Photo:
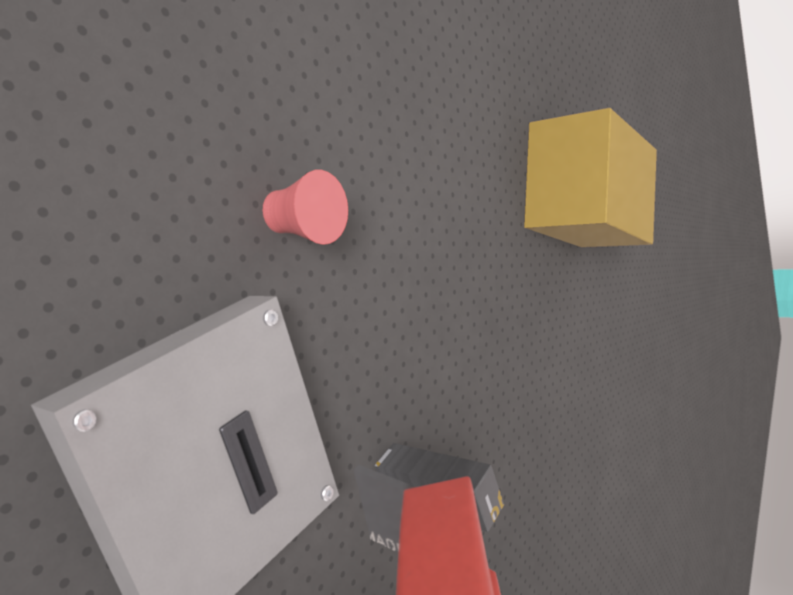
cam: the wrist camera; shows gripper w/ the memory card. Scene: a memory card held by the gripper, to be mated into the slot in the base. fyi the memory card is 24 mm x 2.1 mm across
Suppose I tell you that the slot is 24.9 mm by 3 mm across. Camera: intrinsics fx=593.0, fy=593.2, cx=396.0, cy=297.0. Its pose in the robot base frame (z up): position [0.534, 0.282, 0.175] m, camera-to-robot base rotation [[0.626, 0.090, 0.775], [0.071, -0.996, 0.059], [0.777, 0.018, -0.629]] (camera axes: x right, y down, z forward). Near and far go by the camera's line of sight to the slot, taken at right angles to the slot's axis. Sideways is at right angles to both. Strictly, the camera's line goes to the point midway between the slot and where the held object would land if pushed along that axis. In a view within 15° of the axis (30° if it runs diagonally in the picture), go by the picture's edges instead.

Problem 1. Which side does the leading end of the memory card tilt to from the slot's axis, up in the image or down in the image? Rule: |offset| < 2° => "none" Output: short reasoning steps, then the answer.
Leading end at [364, 502]
10 mm back along its center line: [395, 516]
If it were straight, that would be at [394, 512]
The difference has a component of 3.7 px down in the image
At about 4.29 px/mm, that's 3.7 / 4.29 = 0.9 mm
Its rear end leans asin(0.9 / 10) = 5° that way, so its leading end points up in the image
Answer: up
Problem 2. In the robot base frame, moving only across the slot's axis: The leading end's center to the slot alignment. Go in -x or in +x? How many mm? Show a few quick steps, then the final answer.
Move down in the image ≈ -1.0 mm, along [-0.35, -0.94, 0.00]
Move away from the camera ≈ 8.3 mm, along [0.94, -0.35, 0.00]
x: -1.0 × -0.35 + 8.3 × 0.94 = 8.2 mm
Answer: 8.2 mm +x
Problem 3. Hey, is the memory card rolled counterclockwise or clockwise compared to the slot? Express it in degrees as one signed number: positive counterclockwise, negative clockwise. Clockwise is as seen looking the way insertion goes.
3
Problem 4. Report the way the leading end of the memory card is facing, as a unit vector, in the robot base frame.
[-0.06, 0.11, -0.99]
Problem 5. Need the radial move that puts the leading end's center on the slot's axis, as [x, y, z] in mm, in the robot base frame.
[8.2, -1.9, 0.0]
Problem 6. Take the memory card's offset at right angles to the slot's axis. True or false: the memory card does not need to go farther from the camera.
False
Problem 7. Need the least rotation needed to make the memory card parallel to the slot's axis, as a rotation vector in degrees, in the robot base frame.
[-7, -3, 0]
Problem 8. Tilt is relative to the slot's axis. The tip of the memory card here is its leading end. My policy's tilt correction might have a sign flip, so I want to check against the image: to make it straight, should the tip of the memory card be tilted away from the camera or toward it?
The tip should be tilted away from the camera.
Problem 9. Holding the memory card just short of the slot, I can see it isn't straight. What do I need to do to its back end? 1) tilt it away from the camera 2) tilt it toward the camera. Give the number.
2
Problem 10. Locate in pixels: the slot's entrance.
[251, 463]
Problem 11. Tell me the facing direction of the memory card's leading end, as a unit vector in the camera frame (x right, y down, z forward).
[-0.80, -0.14, 0.58]
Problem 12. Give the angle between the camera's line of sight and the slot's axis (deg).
40
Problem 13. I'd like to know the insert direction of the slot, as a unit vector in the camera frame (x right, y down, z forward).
[-0.78, -0.02, 0.63]
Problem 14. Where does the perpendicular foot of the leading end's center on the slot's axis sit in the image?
[384, 504]
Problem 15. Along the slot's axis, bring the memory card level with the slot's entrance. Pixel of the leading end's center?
[231, 460]
